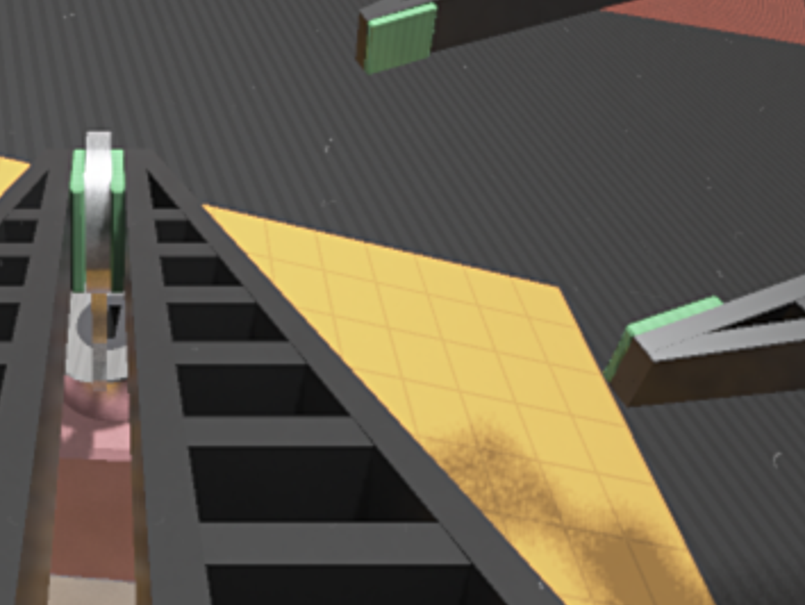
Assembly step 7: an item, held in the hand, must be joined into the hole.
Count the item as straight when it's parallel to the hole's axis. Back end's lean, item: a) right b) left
a
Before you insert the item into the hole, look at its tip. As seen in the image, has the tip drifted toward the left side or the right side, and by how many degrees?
The left side, 10 degrees
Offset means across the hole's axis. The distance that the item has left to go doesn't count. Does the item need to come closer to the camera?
No.
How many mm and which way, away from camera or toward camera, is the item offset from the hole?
16 mm toward the camera.
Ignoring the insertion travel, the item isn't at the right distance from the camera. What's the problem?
It's too close to the camera.
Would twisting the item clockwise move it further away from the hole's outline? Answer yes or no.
No
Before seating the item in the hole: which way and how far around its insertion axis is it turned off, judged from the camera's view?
counterclockwise 10°
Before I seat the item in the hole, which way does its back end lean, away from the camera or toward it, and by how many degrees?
Toward the camera, by 5 degrees.
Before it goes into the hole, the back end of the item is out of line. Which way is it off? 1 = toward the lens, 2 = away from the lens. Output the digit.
1
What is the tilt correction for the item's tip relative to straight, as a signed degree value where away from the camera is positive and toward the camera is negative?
-5°
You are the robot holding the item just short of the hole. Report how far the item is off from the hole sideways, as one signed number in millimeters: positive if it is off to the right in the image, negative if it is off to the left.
-6 mm
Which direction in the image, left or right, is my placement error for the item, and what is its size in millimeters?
Left, 6 mm
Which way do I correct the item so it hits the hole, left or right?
right
